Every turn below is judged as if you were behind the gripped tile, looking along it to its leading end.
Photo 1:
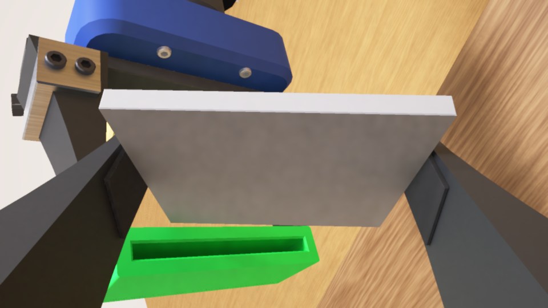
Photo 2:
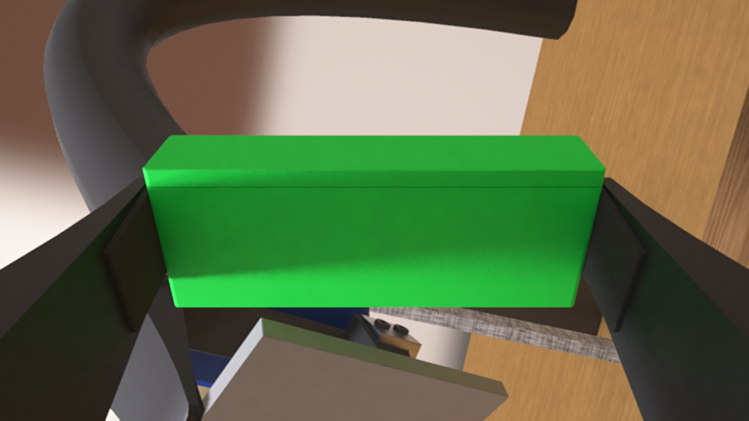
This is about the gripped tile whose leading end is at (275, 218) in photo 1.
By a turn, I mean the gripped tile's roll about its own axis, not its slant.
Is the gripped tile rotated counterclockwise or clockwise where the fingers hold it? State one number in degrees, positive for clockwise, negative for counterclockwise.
0
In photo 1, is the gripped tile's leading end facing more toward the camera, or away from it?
away
